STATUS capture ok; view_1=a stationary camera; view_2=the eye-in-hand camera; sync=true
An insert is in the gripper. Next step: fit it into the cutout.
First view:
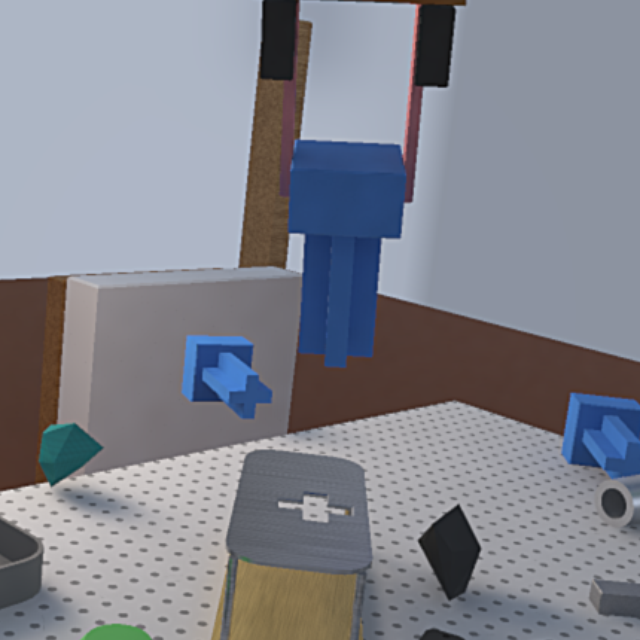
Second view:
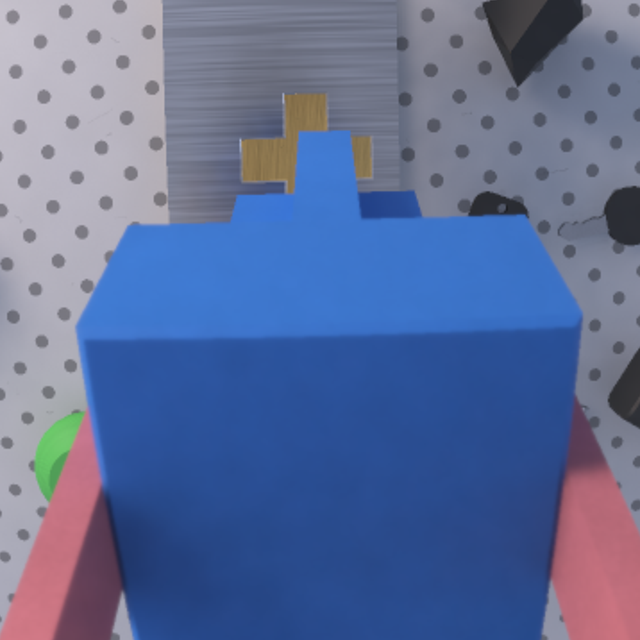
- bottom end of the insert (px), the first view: (335, 350)
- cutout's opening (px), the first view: (315, 506)
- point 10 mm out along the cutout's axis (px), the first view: (317, 489)
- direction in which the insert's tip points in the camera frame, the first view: [-0.03, 0.91, 0.41]
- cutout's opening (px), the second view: (307, 158)
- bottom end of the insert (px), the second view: (326, 216)
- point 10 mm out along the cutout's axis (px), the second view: (308, 161)
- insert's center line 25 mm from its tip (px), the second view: (327, 261)
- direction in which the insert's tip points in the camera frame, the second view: [-0.02, -0.34, 0.94]
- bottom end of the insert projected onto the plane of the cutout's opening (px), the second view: (309, 179)
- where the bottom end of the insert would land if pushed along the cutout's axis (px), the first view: (316, 511)

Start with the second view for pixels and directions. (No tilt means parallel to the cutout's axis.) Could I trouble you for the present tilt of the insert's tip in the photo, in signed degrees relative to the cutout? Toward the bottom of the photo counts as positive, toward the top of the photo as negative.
-13°

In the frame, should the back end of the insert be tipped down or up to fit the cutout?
up

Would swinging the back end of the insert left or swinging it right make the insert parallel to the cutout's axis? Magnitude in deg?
3 degrees right

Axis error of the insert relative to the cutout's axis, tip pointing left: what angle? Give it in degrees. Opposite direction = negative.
-3

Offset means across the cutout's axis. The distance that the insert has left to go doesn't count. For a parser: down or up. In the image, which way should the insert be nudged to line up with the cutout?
up
